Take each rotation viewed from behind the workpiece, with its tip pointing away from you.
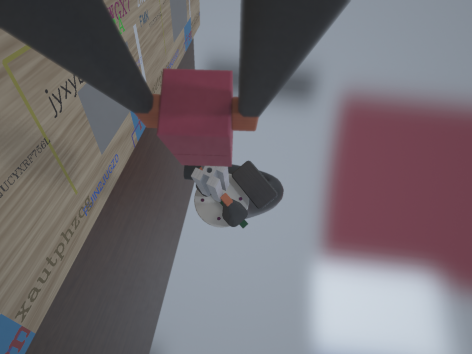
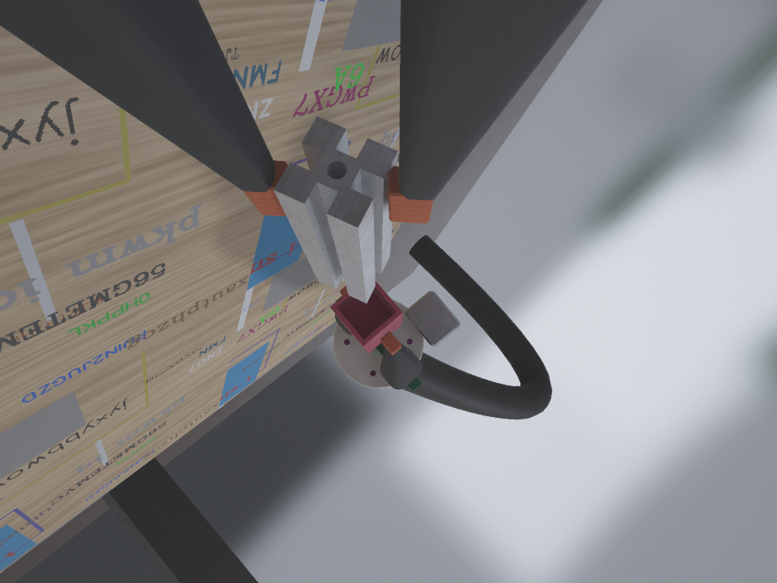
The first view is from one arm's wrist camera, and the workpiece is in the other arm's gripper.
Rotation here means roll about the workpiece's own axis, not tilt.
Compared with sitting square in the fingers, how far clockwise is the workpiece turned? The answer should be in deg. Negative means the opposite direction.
22

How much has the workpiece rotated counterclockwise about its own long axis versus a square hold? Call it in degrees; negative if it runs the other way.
-22
